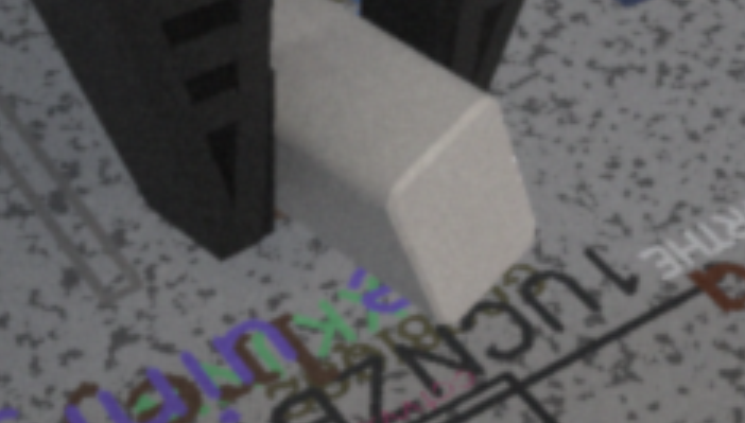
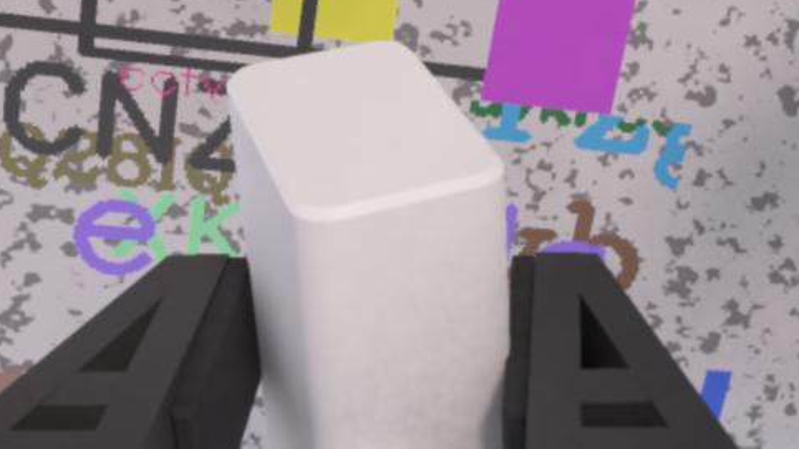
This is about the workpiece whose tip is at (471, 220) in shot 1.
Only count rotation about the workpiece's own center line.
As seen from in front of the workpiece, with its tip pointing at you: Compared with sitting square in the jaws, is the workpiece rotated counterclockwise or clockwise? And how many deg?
Counterclockwise, 24°
